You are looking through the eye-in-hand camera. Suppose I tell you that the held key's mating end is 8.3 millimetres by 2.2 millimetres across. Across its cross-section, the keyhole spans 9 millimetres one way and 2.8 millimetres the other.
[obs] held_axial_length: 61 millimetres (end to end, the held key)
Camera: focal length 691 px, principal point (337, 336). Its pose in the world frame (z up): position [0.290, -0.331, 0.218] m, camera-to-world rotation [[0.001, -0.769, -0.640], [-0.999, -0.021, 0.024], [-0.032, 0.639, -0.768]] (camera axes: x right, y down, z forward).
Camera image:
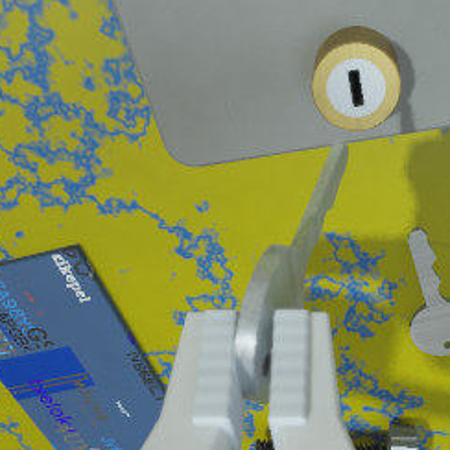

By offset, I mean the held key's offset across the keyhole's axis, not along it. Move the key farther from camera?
No
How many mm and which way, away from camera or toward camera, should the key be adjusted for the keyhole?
1.7 mm toward the camera.
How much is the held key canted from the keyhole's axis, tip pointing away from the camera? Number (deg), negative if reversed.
-15
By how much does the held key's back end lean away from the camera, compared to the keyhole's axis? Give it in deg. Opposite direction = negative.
15
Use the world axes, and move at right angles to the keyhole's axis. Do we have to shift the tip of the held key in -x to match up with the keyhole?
No
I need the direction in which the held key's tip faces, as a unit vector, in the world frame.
[0.24, -0.23, -0.94]
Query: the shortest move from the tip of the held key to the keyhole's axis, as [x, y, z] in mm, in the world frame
[1.6, -2.3, 0.0]
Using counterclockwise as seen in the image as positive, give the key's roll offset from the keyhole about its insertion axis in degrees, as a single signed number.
-10
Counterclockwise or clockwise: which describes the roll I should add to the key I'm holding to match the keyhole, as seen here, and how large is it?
Counterclockwise, 10°.
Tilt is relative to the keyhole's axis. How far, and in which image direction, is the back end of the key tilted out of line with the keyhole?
13° to the left
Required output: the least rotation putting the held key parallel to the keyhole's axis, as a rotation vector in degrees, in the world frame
[13, 14, 0]
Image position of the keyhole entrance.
(356, 88)
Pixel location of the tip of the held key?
(343, 150)
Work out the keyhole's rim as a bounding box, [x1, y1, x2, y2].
[347, 69, 364, 107]
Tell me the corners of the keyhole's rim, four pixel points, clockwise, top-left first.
(347, 71), (358, 69), (364, 105), (353, 107)
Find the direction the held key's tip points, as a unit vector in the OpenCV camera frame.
[0.26, -0.78, 0.57]
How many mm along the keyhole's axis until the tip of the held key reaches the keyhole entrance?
31.2 mm
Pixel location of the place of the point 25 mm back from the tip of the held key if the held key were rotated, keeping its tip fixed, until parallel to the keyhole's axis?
(339, 209)
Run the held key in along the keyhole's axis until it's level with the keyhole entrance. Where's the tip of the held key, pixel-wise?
(346, 95)
